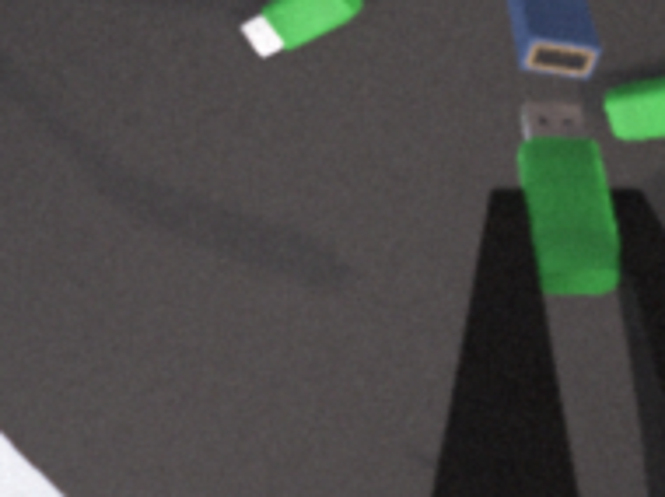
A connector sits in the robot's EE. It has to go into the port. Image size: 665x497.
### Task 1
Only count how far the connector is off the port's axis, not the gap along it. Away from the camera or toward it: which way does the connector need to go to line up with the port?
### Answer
toward
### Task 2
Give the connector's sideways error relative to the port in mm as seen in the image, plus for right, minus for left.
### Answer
-4.7 mm
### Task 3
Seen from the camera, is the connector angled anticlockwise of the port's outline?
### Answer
Yes
